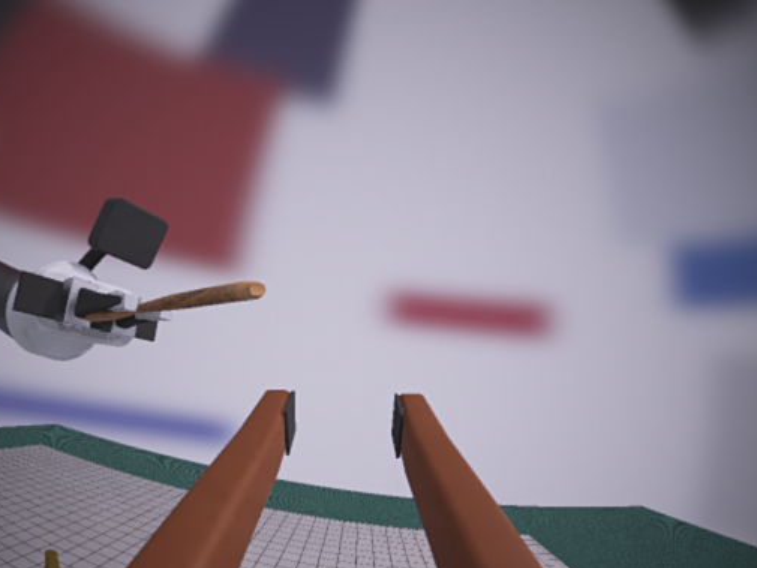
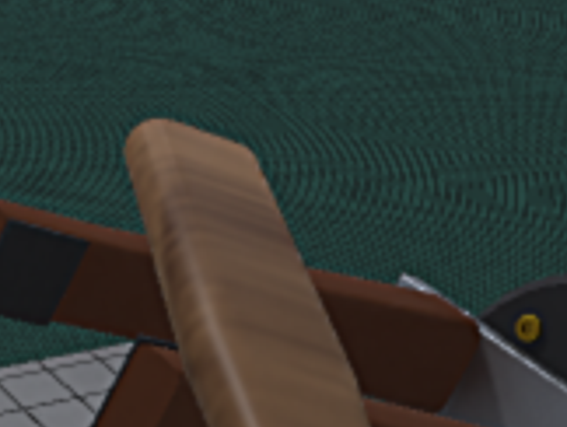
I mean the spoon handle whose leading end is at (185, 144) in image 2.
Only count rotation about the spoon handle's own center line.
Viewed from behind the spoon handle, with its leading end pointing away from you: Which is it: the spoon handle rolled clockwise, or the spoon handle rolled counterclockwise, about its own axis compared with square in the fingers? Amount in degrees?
clockwise, 18°

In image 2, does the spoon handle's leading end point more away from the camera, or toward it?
away

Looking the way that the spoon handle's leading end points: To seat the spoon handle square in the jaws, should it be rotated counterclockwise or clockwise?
counterclockwise
